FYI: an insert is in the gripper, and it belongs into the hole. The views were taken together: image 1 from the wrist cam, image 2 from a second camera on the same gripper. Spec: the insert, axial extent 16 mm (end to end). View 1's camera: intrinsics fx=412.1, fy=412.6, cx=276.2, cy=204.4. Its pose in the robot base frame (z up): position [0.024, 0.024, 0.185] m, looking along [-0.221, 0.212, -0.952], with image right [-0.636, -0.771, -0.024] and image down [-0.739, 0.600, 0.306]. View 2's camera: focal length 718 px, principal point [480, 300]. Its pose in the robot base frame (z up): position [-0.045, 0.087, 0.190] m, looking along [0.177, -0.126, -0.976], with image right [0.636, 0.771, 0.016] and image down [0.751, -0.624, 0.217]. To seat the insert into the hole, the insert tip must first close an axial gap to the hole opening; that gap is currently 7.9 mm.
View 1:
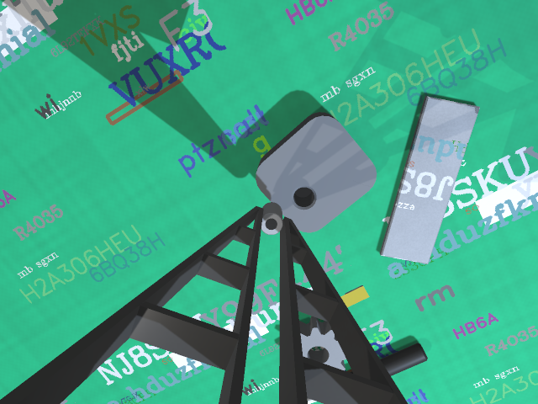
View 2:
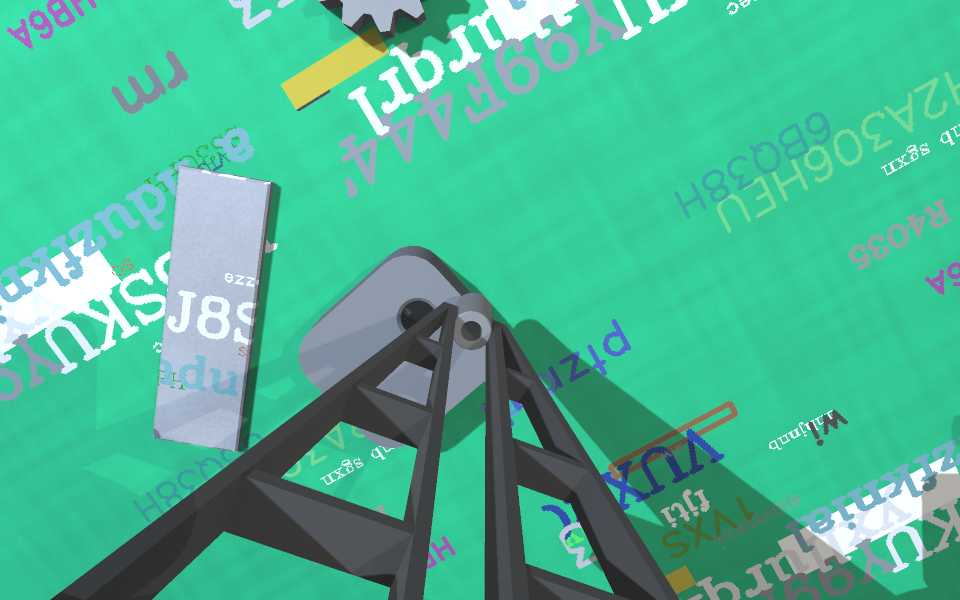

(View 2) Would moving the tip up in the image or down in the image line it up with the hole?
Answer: Down
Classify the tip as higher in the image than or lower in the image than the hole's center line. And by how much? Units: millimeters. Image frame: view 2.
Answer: Higher, 4.0 mm
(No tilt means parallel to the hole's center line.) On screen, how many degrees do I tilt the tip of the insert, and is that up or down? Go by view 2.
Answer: 3°, down
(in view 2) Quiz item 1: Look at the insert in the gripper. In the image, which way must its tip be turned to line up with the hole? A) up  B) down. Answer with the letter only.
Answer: B
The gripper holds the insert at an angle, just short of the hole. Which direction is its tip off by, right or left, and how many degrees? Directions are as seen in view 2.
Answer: Right, 2 degrees
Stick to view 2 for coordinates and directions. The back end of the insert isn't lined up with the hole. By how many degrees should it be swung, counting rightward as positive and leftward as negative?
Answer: +2°
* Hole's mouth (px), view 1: [303, 197]
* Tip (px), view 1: [271, 212]
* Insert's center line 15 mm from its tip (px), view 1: [271, 223]
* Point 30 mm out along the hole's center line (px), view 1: [307, 222]
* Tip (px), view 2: [472, 310]
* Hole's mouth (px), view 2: [418, 319]
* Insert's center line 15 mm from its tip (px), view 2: [471, 329]
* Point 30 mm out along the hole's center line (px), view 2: [408, 354]
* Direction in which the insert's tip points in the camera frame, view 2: [0.01, -0.26, 0.96]
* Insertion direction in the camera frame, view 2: [-0.02, -0.22, 0.98]
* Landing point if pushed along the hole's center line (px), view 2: [472, 303]
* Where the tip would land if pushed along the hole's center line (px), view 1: [272, 206]
